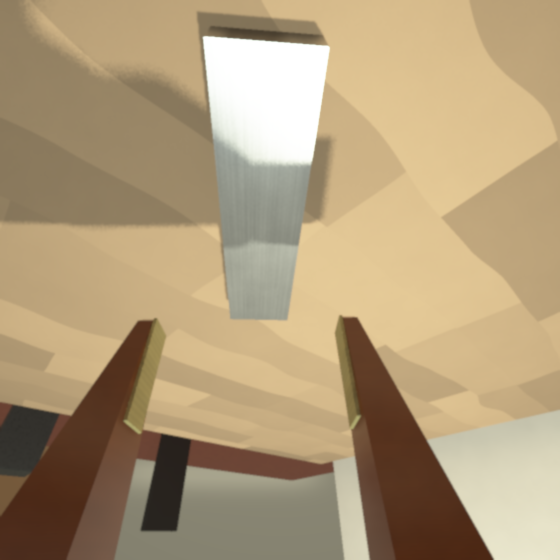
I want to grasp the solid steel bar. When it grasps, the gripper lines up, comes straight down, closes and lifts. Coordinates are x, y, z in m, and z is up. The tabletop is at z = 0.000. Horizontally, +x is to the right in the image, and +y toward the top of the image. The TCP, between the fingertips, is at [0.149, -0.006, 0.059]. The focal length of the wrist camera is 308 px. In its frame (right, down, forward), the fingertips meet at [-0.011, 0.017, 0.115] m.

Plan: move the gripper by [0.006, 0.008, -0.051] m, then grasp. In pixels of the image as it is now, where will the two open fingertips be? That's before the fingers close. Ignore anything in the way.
[195, 223] and [335, 221]

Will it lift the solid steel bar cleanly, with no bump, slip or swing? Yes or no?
Yes
